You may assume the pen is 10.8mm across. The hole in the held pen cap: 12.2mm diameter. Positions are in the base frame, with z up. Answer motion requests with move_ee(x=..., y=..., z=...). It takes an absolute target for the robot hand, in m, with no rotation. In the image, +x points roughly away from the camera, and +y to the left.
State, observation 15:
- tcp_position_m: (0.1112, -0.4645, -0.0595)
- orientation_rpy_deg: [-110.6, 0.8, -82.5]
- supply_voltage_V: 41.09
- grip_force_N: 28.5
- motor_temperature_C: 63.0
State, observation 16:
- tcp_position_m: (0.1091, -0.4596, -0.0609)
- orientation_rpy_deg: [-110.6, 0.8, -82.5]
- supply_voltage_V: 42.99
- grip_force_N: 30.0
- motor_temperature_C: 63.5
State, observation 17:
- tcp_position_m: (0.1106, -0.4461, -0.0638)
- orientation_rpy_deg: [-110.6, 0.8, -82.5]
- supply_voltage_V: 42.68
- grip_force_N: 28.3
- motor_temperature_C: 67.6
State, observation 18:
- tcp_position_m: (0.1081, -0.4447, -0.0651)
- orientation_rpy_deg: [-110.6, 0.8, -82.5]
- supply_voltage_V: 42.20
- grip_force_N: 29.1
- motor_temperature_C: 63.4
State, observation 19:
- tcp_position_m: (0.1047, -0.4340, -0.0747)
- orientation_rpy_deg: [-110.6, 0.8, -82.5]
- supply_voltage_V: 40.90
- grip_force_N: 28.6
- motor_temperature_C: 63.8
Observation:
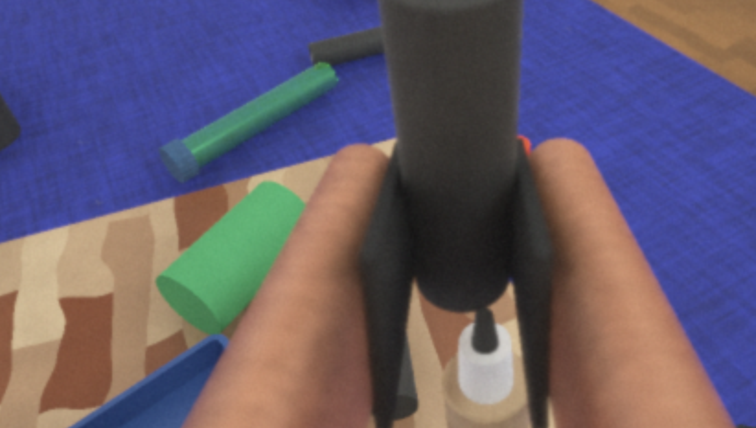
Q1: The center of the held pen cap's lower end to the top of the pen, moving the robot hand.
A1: move_ee(x=0.1054, y=-0.4373, z=-0.0864)

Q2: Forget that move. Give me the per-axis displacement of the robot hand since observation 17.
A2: (-0.0059, 0.0121, -0.0109)

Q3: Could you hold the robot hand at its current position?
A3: move_ee(x=0.1047, y=-0.4340, z=-0.0747)
